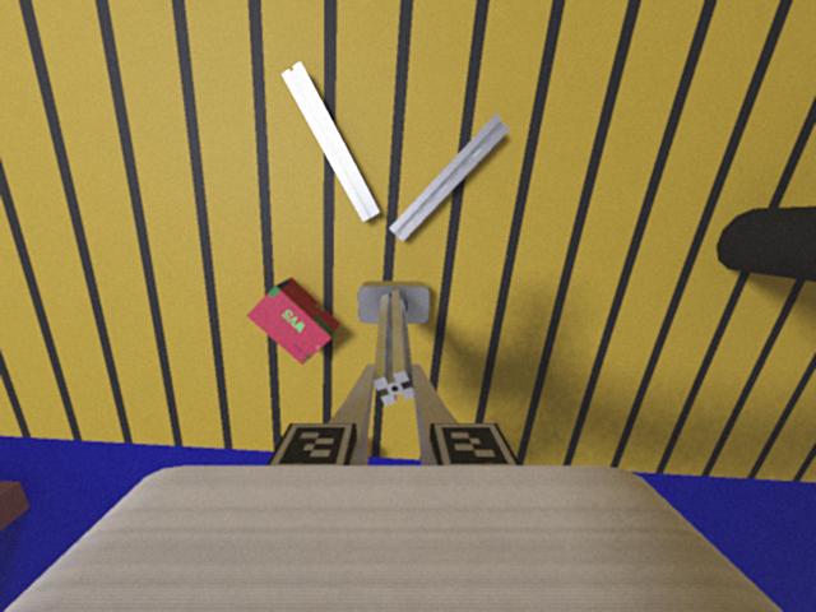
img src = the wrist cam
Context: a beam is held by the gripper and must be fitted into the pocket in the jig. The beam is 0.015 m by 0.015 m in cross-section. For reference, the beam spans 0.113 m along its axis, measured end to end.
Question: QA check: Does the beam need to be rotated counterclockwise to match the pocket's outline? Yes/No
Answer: No

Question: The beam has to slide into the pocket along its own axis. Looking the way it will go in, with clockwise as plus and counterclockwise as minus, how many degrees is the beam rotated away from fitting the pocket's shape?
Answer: -21°

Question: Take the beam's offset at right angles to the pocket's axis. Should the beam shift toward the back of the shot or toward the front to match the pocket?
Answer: Toward the back

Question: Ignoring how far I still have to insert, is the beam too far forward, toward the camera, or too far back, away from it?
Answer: It's too far forward.

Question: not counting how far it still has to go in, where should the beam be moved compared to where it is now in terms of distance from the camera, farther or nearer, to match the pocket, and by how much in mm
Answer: farther, 4 mm

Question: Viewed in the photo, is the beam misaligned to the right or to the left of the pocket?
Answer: Left

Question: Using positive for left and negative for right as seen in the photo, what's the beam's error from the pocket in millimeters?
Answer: +4 mm

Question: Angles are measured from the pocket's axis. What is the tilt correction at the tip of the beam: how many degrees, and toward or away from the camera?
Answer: 5° away from the camera

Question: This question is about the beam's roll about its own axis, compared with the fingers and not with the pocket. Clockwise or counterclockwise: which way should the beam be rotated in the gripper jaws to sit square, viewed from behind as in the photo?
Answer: Clockwise

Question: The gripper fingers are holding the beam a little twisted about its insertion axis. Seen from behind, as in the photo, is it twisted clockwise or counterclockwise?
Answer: Counterclockwise

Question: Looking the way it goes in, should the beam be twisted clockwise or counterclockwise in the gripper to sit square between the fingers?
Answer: It should be twisted clockwise in the gripper.
